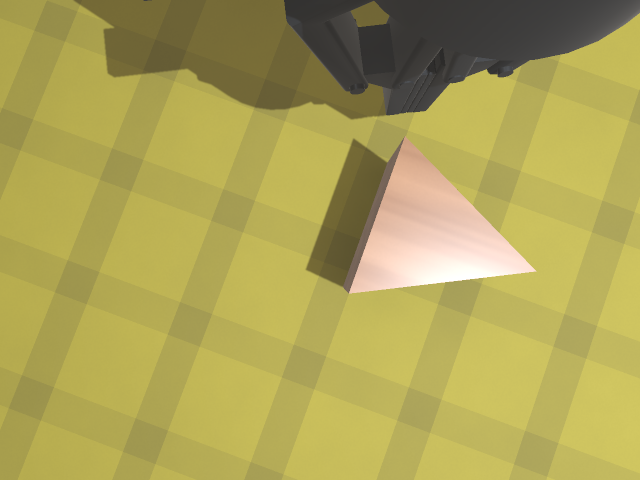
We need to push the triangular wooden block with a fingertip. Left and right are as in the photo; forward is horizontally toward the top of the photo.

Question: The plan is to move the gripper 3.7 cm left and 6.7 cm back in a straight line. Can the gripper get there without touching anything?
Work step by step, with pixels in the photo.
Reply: Path of the gripper's tip: (403, 94) to (308, 267)
Height above the table: 3.1 cm to 3.1 cm
After 1.3 cm, a finger hits the triangular wooden block at (405, 136).
Answer: No
